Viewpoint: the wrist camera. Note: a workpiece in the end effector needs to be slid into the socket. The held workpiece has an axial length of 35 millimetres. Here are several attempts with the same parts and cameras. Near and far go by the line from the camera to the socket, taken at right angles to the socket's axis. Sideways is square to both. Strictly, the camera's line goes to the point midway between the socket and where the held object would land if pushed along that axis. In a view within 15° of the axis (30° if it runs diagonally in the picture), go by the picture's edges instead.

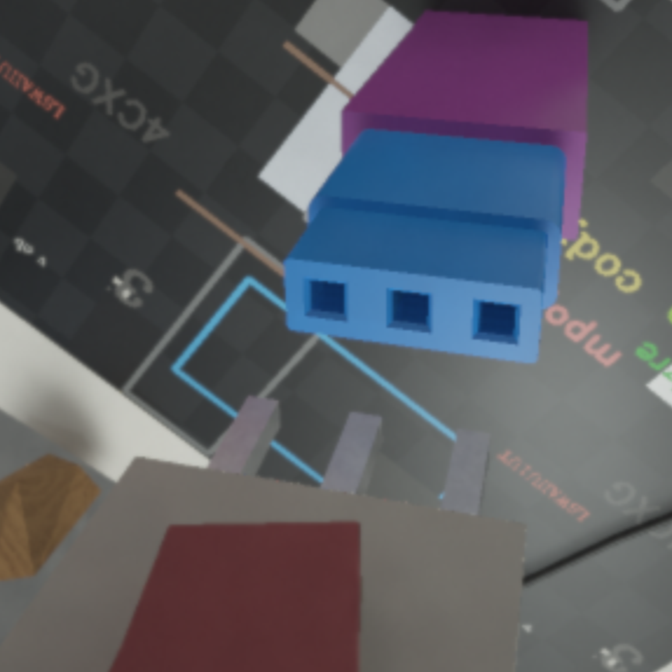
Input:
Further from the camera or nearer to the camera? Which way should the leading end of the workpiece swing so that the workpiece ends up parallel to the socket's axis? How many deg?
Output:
0.0°
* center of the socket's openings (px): (409, 310)
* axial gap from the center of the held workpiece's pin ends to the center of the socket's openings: 21.8 mm

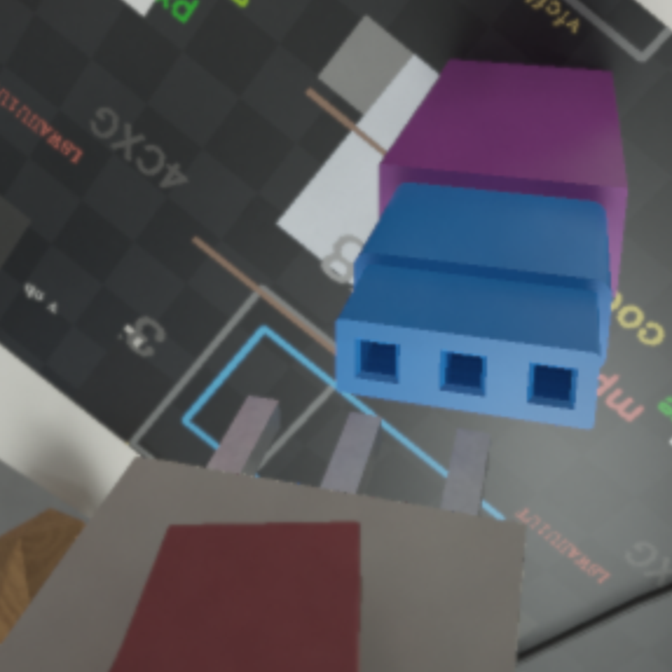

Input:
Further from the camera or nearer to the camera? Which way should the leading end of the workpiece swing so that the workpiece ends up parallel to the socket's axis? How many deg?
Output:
further, 2.9°
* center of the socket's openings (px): (462, 373)
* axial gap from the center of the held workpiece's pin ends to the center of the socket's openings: 19.4 mm

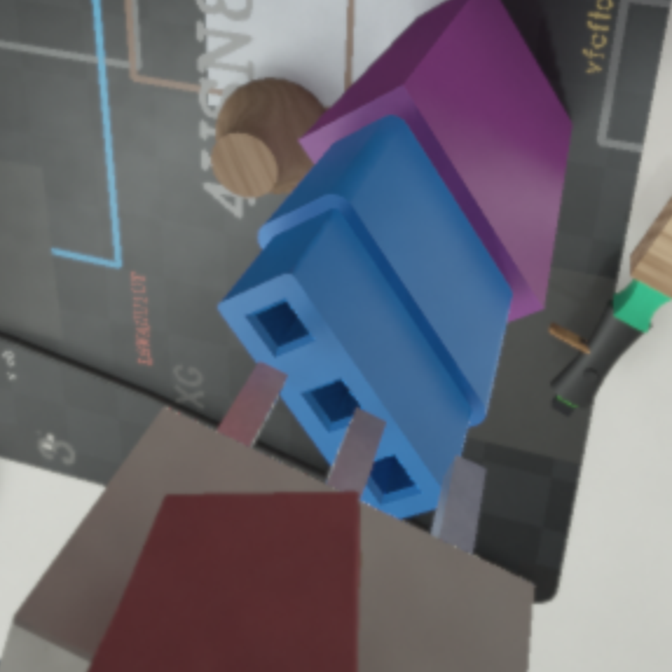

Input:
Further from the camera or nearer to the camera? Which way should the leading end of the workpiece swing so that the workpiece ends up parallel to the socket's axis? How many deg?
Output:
nearer, 2.0°
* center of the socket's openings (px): (334, 405)
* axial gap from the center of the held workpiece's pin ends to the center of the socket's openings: 5.3 mm

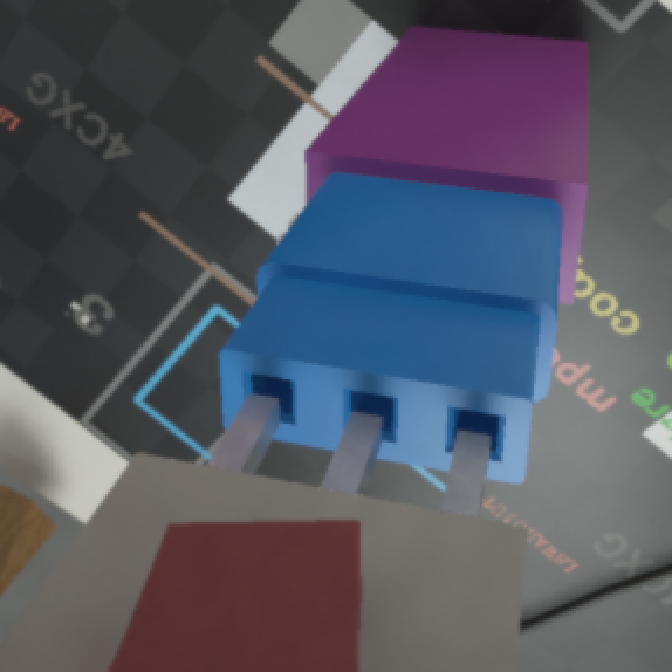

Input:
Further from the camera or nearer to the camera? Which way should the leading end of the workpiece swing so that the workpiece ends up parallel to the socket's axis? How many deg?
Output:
0.0°
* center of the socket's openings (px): (369, 416)
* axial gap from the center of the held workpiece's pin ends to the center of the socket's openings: 1.6 mm

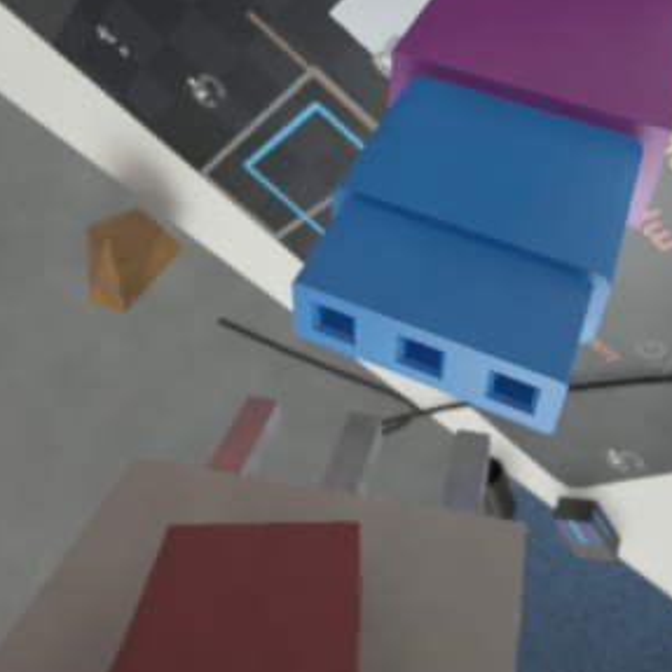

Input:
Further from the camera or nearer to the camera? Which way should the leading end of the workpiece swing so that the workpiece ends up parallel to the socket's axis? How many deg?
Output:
nearer, 20.4°
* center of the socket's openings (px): (420, 357)
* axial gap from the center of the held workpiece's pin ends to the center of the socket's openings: 12.0 mm

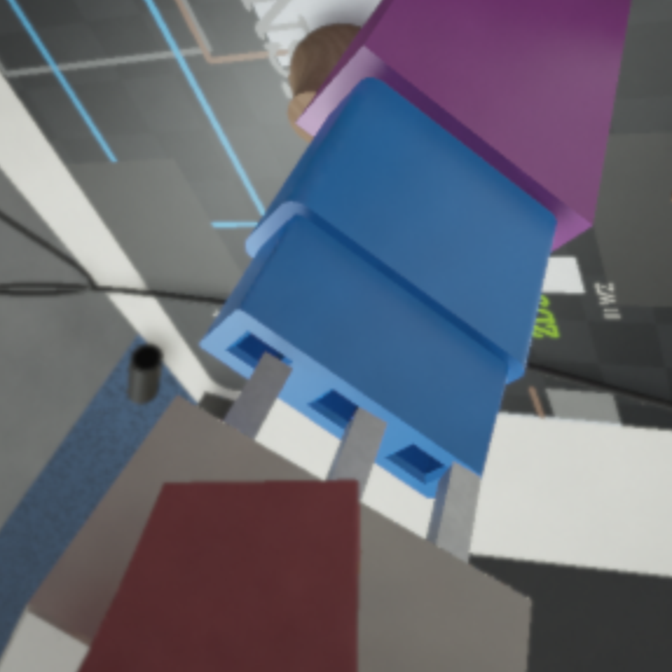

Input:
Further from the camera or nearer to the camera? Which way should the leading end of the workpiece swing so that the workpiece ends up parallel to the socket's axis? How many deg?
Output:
nearer, 17.7°
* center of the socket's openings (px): (340, 411)
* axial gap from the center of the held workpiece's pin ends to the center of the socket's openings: 3.1 mm
